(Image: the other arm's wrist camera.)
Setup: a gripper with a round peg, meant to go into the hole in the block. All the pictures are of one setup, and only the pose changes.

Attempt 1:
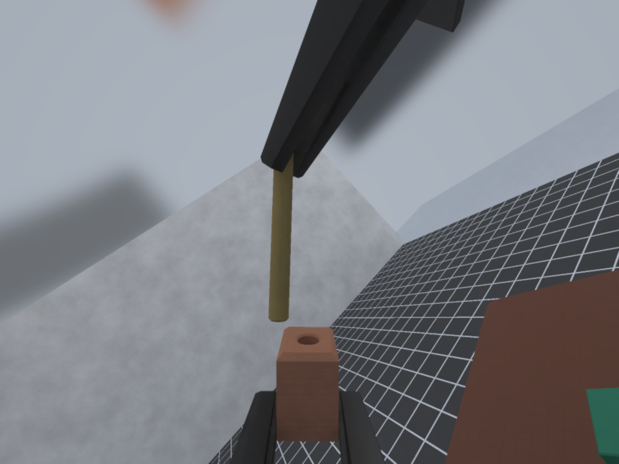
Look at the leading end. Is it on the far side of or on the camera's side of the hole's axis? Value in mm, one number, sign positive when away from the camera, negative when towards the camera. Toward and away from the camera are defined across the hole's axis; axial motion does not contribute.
+4.1
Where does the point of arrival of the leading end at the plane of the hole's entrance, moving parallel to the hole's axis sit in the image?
x=278, y=333
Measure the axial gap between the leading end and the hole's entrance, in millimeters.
4.7 mm

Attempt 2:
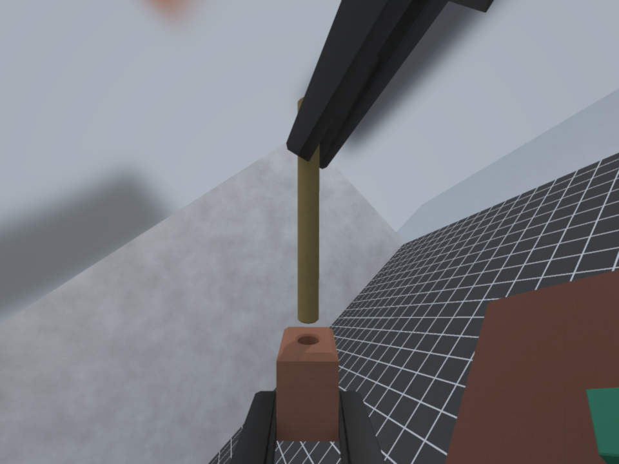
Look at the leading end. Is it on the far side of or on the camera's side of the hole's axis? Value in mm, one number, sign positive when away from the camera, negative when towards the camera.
0.0
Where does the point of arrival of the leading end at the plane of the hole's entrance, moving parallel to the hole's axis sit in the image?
x=308, y=338
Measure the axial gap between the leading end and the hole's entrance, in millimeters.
5.9 mm

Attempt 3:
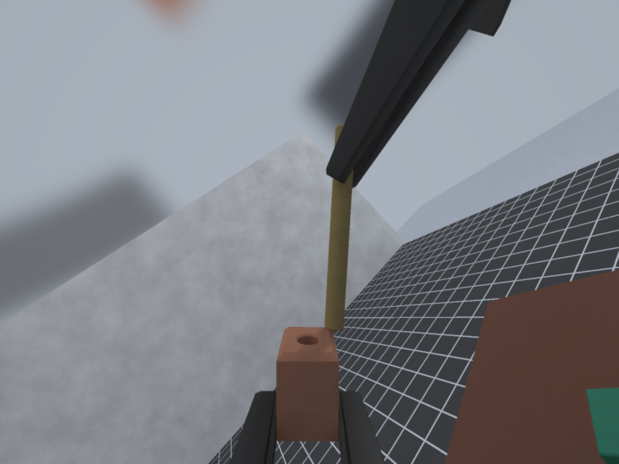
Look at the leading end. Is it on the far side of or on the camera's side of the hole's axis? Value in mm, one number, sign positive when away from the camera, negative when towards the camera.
+8.7
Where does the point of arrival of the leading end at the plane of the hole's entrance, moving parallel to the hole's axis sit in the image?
x=333, y=328
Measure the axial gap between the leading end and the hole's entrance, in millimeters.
0.3 mm

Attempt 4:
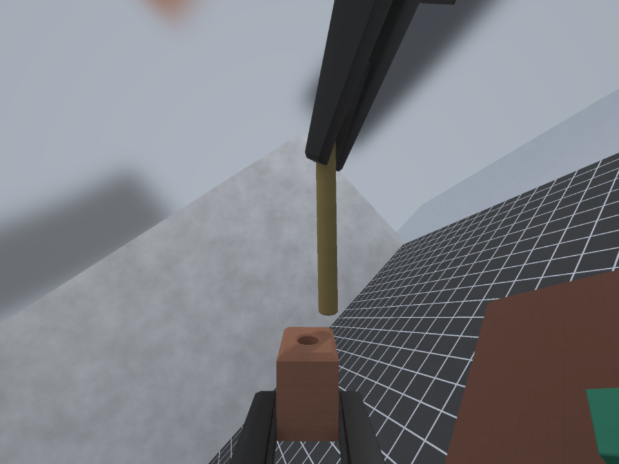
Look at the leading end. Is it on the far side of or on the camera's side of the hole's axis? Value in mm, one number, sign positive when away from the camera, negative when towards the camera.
+7.0
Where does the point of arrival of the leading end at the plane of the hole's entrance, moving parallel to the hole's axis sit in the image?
x=328, y=329
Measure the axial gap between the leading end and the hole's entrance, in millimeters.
5.9 mm

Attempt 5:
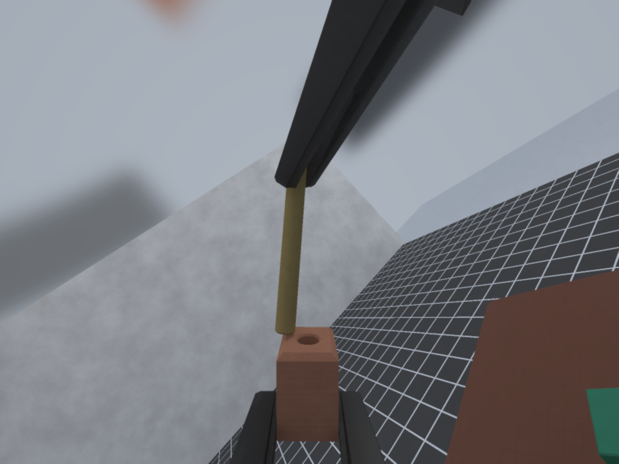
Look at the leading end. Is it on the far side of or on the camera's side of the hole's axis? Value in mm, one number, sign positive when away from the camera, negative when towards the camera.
+3.8
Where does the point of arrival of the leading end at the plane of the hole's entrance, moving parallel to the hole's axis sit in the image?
x=284, y=334
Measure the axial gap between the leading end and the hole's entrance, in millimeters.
0.6 mm

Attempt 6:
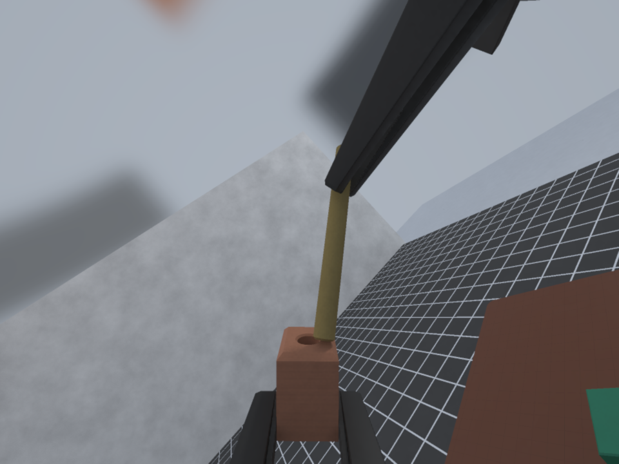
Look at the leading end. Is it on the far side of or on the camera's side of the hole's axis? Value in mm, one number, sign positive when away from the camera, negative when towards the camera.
-3.1
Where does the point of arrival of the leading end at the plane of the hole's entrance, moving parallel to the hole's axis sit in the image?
x=323, y=343
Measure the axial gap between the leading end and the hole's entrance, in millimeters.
1.1 mm

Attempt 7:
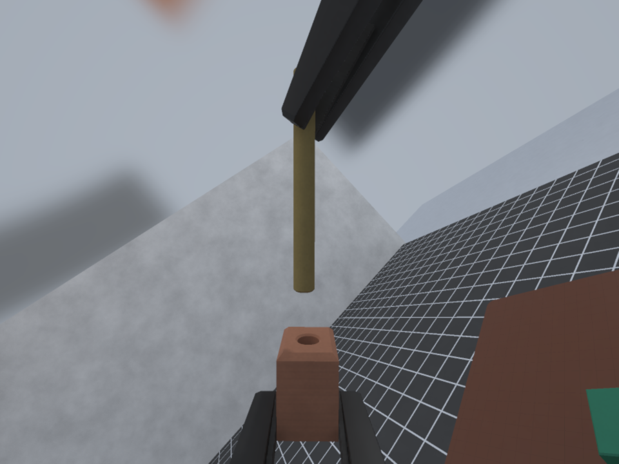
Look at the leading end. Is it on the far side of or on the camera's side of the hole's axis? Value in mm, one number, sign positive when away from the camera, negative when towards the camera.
+0.5
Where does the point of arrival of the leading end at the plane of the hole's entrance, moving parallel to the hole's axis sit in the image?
x=304, y=338
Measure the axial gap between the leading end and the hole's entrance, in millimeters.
15.2 mm
